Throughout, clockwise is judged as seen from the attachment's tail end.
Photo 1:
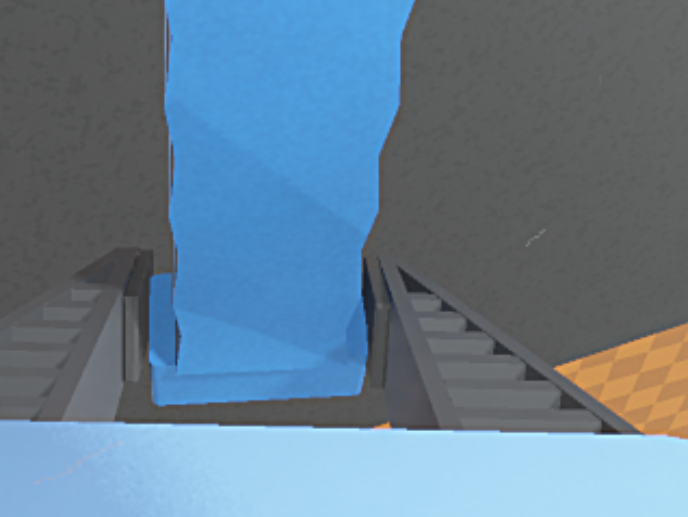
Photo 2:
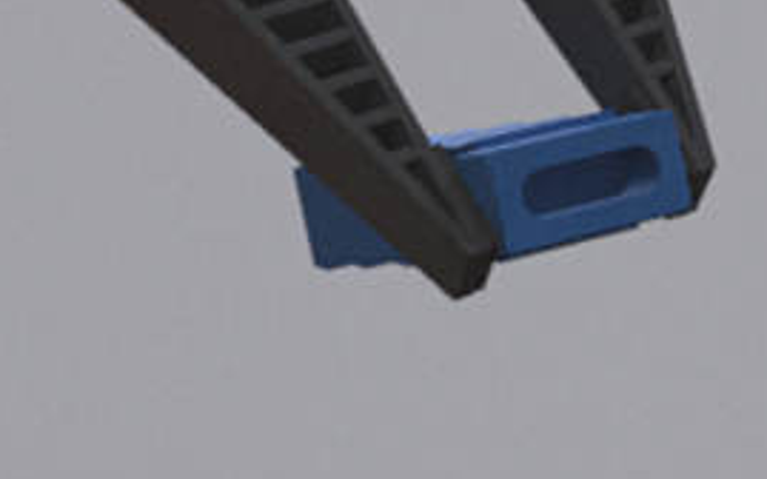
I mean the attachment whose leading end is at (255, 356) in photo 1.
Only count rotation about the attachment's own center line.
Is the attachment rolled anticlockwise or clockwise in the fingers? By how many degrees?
5° anticlockwise
